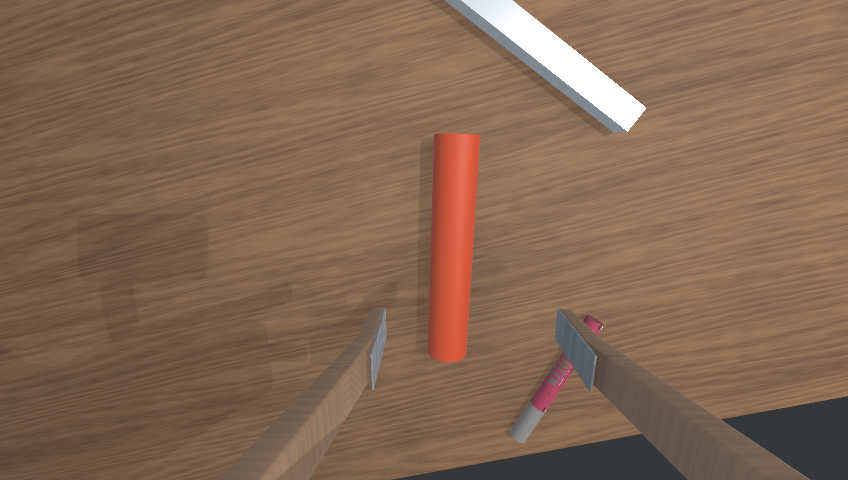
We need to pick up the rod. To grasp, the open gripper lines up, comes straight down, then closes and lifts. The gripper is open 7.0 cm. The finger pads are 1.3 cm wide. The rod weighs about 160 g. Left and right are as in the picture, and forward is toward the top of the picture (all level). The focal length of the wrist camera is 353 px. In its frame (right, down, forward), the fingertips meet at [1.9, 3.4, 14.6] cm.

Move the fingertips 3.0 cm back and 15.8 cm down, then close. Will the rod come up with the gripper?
Yes.

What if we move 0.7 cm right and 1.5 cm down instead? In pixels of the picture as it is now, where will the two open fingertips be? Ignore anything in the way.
[405, 306] and [560, 307]

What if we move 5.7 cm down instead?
[398, 274] and [521, 275]
